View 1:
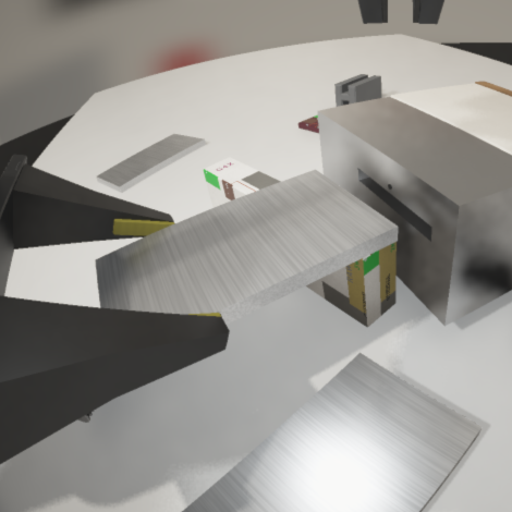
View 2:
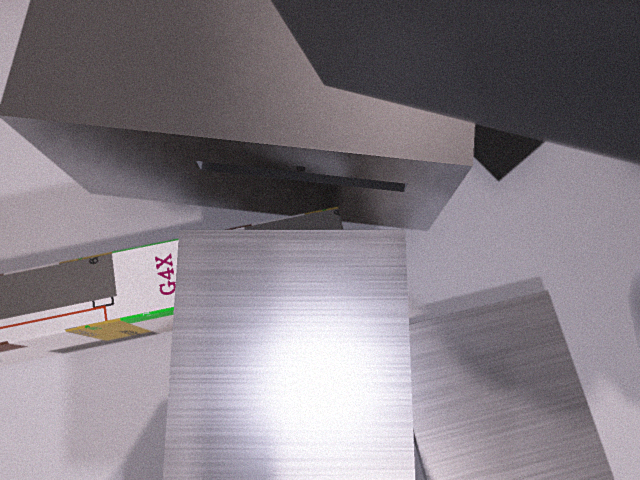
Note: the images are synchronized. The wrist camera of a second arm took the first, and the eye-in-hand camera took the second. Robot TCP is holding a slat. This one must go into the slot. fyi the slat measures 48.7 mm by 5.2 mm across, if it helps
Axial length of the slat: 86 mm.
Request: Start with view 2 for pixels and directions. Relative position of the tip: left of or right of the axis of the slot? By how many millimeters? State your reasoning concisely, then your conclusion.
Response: Tip at [292, 232], slot at [301, 176]
Gap along the axis ≈ 15.1 mm
Pushed straight in, it lands at [301, 168]
Its miss has a component of 1.6 px left
Scale that way ≈ 4.33 px/mm
Offset = 1.6 / 4.33 = 0.4 mm
Answer: Left, 0.4 mm

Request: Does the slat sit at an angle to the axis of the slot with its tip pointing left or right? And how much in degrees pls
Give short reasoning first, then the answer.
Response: Tip at [292, 232]
50 mm back along its center line: [289, 476]
If it were straight, that would be at [260, 474]
The difference has a component of 29.1 px right
At about 5.06 px/mm, that's 29.1 / 5.06 = 5.8 mm
Its rear end leans asin(5.8 / 50) = 7° that way, so its tip points left
Answer: Left, 7°

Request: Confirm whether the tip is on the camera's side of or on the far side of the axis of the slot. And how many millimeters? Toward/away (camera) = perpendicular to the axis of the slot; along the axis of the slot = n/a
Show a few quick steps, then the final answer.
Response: View 2: tip at [292, 232], slot at [301, 176]
View 1: tip at [352, 200], slot at [390, 200]
Let g be the gap along the axis, d the offset away from view 2's camera, and s the offset to the right in view 2
s ≈ -0.4 mm
In view 2 it looks 12.3 mm out along the axis: 0.93 g + 0.36 d = 12.3
In view 1 it looks -4.0 mm across the axis (down is positive): 0.77 d + 0.64 s = -4.0
Solving: g = 15.1 mm, d = -4.9 mm
Answer: Camera's side, 4.9 mm
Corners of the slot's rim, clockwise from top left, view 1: [358, 167], [432, 227], [431, 241], [358, 180]
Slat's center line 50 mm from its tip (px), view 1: [211, 259]
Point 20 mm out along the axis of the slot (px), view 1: [340, 217]
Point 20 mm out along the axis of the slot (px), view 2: [290, 259]
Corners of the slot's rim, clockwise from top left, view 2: [195, 160], [408, 183], [404, 192], [201, 170]
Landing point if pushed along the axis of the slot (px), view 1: [390, 188]

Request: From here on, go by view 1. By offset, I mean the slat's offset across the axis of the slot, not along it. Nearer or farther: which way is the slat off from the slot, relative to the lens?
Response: Nearer

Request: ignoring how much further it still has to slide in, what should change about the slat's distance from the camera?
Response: make it farther
